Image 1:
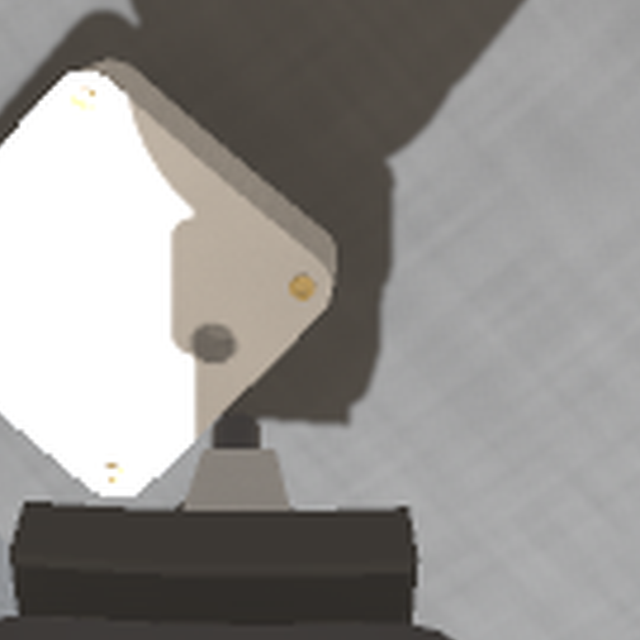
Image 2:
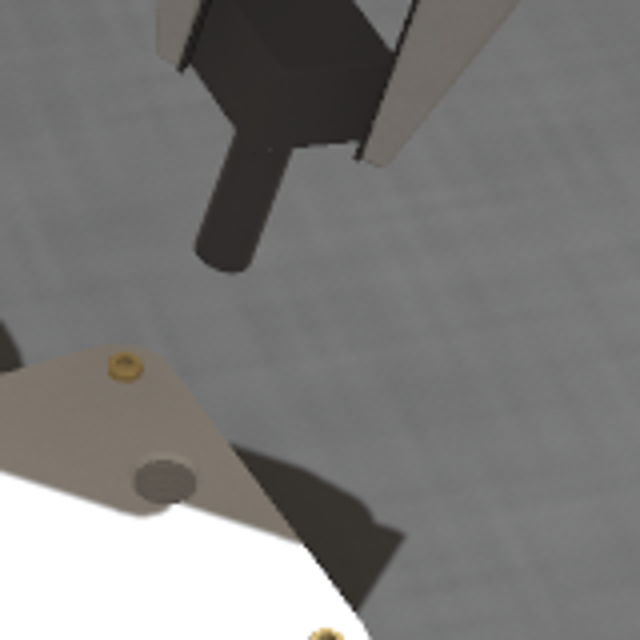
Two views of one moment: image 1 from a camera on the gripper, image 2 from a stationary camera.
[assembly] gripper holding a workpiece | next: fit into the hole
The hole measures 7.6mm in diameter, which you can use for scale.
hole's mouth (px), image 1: (212, 345)
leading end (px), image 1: (236, 430)
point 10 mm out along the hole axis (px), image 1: (203, 366)
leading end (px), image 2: (222, 252)
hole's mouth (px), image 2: (165, 478)
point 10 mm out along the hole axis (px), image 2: (168, 414)
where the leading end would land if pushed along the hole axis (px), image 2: (211, 442)
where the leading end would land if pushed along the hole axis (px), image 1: (259, 362)
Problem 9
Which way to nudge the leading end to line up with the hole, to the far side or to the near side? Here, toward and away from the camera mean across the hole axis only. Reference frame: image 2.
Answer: near side
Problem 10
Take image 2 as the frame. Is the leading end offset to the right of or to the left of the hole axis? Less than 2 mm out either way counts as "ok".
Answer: right
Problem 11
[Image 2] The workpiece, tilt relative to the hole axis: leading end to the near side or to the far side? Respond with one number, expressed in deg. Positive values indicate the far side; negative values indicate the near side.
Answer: -1.9
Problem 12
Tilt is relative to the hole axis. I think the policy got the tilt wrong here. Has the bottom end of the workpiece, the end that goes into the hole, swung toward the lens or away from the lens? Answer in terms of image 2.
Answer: toward
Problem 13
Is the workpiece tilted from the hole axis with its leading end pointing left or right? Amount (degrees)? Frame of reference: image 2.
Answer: 13.5 degrees left
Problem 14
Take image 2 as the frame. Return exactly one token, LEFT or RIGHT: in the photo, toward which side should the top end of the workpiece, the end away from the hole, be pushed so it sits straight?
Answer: LEFT
